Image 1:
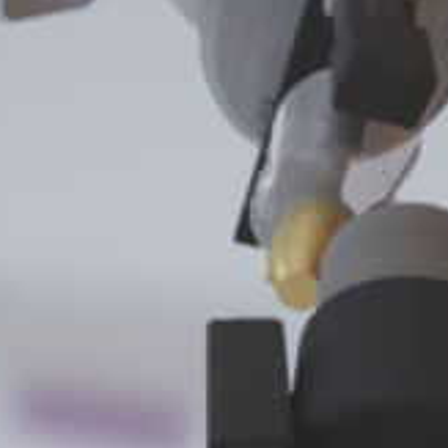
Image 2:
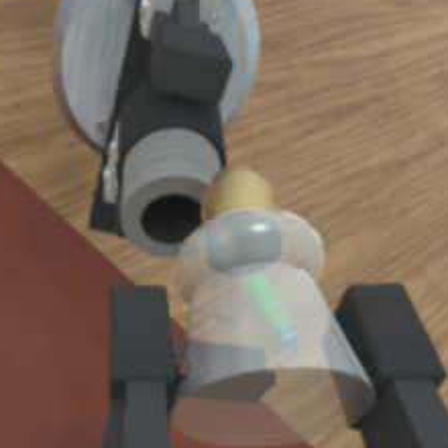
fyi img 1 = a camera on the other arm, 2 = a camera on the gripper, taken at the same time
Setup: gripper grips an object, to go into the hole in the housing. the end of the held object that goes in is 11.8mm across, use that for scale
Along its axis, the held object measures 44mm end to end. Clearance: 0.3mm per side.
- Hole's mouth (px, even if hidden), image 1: [400, 269]
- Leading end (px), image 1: [299, 292]
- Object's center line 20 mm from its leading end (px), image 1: [322, 215]
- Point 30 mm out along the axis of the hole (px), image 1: [403, 143]
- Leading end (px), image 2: [232, 179]
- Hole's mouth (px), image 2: [172, 220]
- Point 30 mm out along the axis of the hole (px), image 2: [176, 344]
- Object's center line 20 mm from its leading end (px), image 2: [246, 269]
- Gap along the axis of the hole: 1.5 mm
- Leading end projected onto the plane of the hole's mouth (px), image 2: [231, 173]
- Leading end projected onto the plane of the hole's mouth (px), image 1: [298, 299]
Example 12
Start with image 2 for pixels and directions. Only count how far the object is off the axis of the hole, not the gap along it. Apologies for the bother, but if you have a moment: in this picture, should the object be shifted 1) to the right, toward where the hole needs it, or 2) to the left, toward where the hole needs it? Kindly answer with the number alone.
2
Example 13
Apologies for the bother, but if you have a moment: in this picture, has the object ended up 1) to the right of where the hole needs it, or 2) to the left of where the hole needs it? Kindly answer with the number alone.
1
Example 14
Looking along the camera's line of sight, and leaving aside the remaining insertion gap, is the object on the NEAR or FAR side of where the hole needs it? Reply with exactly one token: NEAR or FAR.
NEAR
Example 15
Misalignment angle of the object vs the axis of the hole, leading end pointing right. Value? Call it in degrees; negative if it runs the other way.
-1
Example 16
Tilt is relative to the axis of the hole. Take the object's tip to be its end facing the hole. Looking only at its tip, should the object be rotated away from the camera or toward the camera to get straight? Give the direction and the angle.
Away from the camera, 6°
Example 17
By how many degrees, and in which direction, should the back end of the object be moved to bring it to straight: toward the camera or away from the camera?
6°, toward the camera
